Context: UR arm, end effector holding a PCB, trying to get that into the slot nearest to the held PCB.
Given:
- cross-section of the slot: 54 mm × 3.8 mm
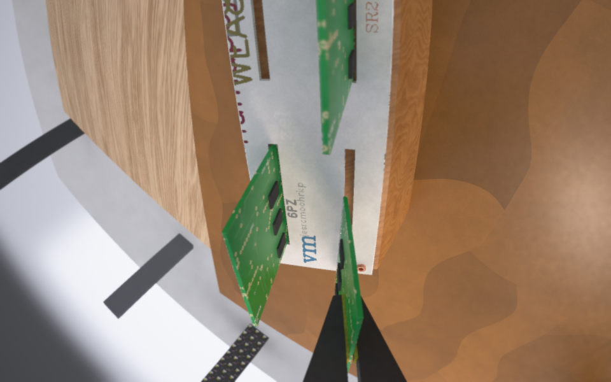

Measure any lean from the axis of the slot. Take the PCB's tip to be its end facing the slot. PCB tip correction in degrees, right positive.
13
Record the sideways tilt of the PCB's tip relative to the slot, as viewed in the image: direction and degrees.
Left, 13°
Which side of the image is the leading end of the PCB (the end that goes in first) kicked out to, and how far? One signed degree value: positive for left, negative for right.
13°
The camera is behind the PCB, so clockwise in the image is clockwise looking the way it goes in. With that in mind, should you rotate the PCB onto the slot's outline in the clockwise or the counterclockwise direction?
Rotate it in the counterclockwise direction.
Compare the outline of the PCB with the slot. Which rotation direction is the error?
Clockwise
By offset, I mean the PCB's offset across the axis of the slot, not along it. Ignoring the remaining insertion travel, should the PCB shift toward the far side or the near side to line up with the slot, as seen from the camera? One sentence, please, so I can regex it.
It should shift toward the near side.
